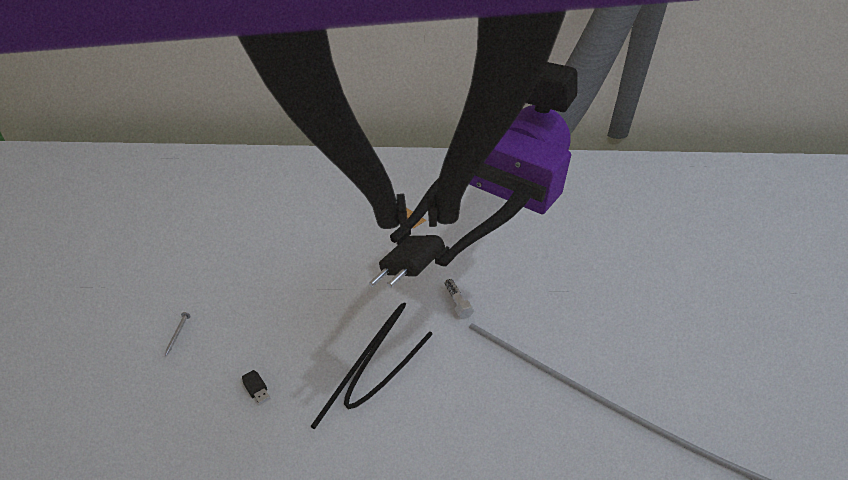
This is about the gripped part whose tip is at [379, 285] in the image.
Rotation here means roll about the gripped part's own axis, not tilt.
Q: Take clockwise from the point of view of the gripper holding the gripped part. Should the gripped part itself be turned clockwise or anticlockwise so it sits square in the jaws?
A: Anticlockwise
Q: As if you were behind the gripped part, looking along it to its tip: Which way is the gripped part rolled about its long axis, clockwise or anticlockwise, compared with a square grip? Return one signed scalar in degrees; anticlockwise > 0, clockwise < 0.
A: -29
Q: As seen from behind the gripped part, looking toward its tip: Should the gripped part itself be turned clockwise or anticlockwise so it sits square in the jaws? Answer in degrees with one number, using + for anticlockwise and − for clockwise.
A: 29
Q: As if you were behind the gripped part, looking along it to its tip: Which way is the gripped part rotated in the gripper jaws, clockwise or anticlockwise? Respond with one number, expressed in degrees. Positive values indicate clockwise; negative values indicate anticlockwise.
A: 29
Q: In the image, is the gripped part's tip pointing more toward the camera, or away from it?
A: Toward
